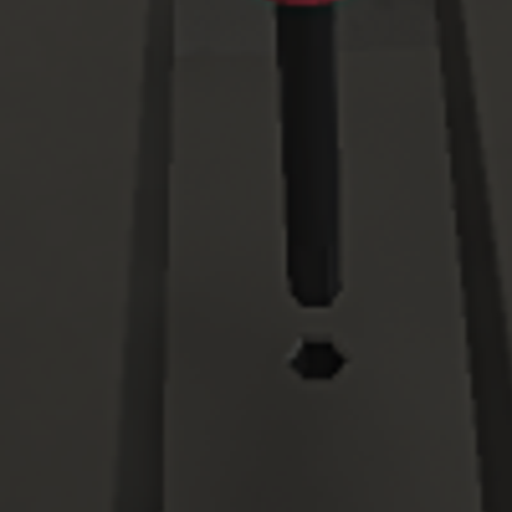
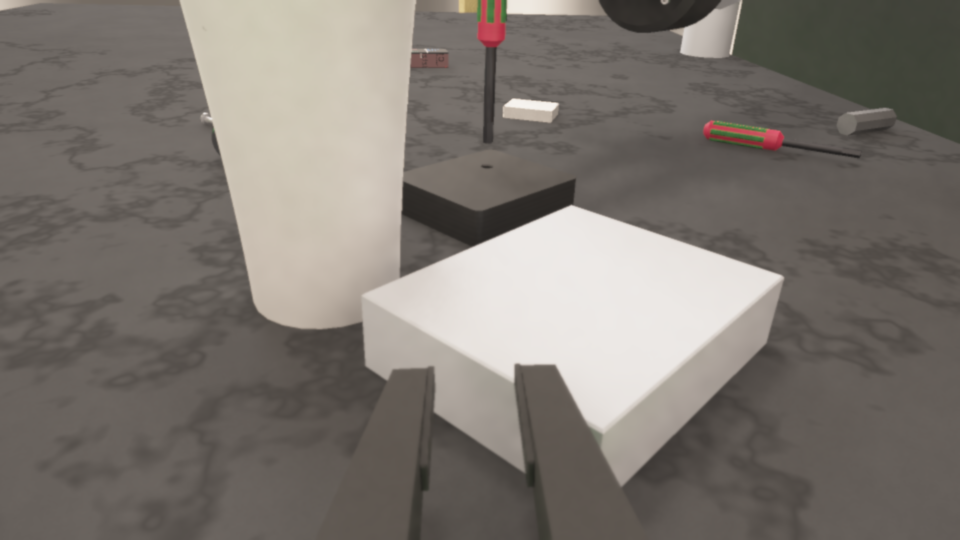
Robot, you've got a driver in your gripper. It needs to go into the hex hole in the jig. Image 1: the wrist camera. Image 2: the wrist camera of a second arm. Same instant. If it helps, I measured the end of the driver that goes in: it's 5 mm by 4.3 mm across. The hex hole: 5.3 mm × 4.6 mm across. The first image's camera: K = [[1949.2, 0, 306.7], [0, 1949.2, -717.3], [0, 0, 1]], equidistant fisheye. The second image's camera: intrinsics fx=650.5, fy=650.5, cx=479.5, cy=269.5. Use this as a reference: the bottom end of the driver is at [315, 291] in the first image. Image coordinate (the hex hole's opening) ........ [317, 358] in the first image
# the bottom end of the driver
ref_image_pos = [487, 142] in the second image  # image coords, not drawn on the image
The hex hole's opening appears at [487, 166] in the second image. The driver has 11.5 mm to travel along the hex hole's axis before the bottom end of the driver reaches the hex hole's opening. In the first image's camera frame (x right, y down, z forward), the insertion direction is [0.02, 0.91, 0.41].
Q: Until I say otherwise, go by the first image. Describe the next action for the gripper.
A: It's lined up and straight, so guide it straight in.
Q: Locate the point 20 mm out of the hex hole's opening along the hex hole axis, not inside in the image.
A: [313, 238]
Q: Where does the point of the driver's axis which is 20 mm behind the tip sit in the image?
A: [310, 159]
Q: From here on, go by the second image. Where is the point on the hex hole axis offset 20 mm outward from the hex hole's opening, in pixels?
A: [488, 124]
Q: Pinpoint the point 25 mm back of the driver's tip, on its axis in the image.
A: [489, 87]
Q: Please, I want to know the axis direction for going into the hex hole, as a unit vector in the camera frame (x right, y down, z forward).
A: [-0.03, 0.89, 0.46]
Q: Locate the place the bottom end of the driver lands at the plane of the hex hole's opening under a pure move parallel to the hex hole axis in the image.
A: [487, 166]
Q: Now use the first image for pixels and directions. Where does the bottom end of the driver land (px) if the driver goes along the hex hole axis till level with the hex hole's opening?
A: [317, 358]
